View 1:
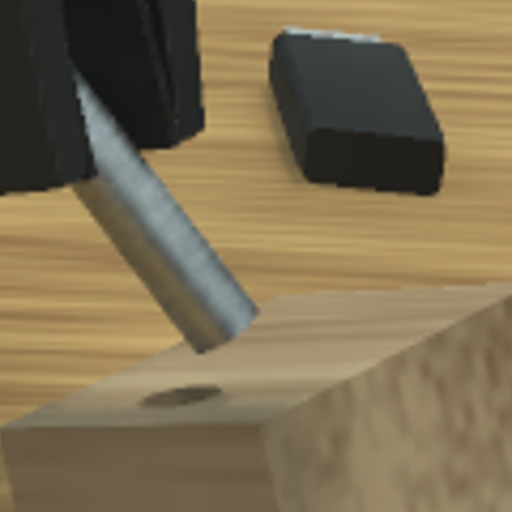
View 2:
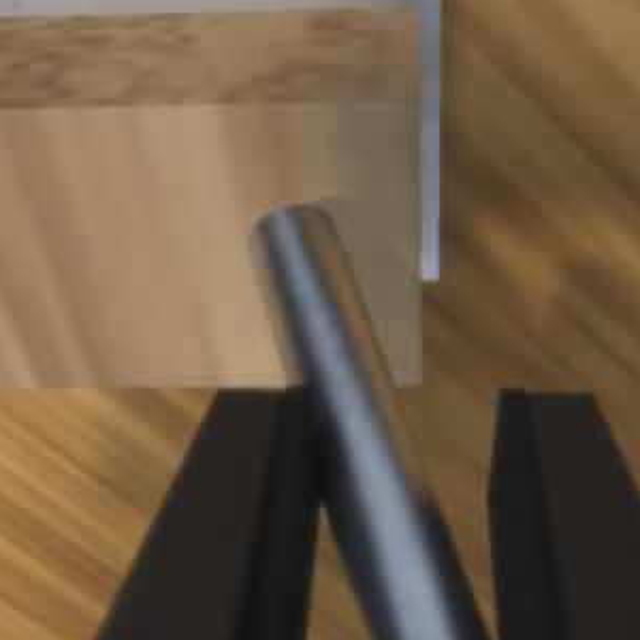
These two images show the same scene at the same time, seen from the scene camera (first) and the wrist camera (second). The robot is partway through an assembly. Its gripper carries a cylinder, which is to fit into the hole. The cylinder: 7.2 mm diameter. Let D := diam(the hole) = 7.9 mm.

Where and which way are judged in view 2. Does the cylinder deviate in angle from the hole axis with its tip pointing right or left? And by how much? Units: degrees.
Left, 22°
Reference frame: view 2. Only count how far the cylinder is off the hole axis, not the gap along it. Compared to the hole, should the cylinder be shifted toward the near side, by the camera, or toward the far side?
Toward the far side, 6.7 mm.
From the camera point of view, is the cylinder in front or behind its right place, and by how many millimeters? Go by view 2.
In front, 6.7 mm
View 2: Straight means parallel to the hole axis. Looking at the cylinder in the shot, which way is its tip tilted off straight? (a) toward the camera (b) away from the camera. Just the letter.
a
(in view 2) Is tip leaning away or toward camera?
toward
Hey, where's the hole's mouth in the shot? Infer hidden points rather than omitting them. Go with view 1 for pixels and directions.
[179, 397]
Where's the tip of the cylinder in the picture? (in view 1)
[226, 330]
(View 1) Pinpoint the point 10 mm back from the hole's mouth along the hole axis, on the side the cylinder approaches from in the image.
[155, 294]
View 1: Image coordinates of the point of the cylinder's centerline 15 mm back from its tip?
[129, 201]
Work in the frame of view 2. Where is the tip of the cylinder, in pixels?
[292, 239]
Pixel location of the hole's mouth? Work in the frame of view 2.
[307, 268]
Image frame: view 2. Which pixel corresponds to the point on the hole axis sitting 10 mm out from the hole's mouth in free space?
[296, 337]
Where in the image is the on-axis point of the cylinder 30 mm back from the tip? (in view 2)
[411, 595]
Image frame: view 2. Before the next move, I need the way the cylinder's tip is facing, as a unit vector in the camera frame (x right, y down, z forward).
[-0.30, -0.82, 0.48]
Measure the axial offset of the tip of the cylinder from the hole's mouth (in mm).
6.3 mm
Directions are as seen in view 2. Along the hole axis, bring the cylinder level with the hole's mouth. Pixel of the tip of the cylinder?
[300, 198]
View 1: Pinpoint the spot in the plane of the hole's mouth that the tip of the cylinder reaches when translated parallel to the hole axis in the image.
[241, 395]
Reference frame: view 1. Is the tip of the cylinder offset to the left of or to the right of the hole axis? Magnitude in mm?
Right, 5.6 mm
